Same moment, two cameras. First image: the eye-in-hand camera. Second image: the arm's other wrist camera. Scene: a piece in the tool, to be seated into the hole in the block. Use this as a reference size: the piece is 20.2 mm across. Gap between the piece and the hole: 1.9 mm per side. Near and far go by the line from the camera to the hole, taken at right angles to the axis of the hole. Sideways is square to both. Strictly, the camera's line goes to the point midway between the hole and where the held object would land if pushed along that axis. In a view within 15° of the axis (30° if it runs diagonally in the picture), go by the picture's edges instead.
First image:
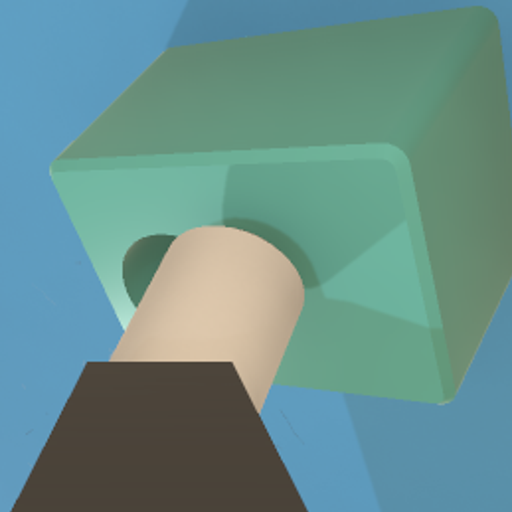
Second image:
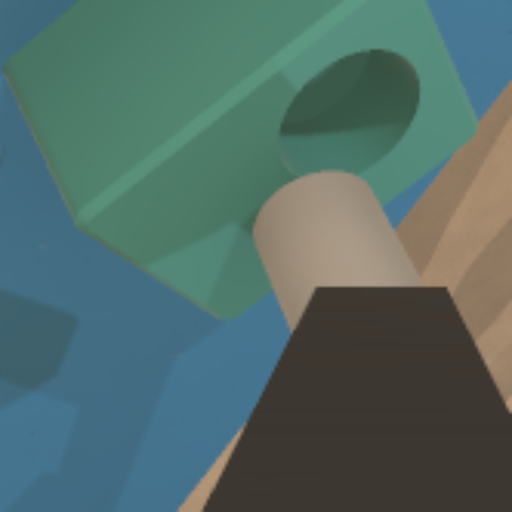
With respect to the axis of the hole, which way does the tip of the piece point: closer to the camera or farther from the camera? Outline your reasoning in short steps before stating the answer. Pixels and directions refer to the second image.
Tip at (311, 212)
10 mm back along its center line: (332, 257)
If it were straight, that would be at (341, 256)
The difference has a component of 4.0 px closer to the camera
At about 3.65 px/mm, that's 4.0 / 3.65 = 1.1 mm
Its back end leans asin(1.1 / 10) = 6° that way, so its tip points farther from the camera
Final answer: Farther
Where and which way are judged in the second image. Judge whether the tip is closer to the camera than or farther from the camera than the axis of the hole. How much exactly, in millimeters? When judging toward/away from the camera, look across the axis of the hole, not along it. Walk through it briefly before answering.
The second image: tip at (311, 212), hole at (351, 120)
The first image: tip at (238, 271), hole at (188, 298)
Let g be the gap along the axis, d the offset away from the second image's camera, and s the offset to the right in the second image
s ≈ -13.2 mm
In the second image it looks 7.2 mm out along the axis: 0.76 g + 0.64 d + 0.04 s = 7.2
In the first image it looks -7.2 mm out along the axis: 0.78 g - 0.44 d + 0.44 s = -7.2
Solving: g = 3.0 mm, d = 8.5 mm
Final answer: Farther, 8.5 mm
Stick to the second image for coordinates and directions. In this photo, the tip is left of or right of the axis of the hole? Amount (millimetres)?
Left, 13.2 mm
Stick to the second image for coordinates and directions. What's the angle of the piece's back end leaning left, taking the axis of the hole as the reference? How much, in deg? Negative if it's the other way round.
6
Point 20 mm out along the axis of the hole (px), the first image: (122, 385)
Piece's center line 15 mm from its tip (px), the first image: (201, 351)
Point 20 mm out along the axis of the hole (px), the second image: (420, 210)
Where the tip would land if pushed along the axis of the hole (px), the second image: (303, 200)
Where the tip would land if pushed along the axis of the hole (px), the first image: (248, 258)
